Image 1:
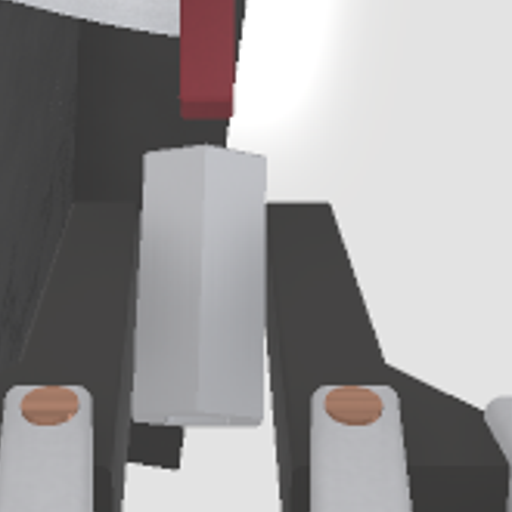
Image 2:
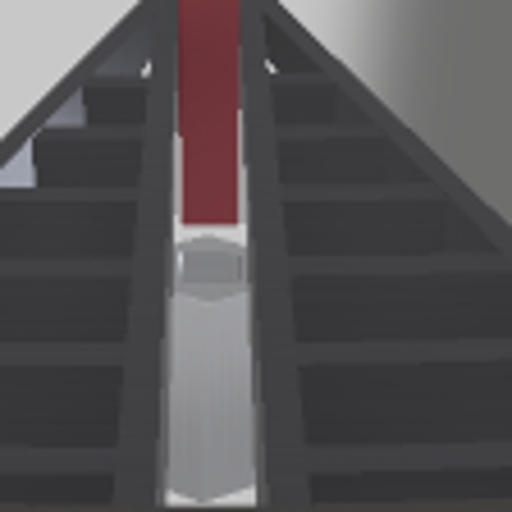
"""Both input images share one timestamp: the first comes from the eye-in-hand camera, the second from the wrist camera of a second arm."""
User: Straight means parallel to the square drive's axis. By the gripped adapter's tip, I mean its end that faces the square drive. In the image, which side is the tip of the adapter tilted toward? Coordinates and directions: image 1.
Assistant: Right
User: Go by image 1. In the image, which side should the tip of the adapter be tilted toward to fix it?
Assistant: Left
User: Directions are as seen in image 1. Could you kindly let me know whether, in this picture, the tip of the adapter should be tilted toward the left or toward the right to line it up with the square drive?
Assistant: The tip should be tilted toward the left.
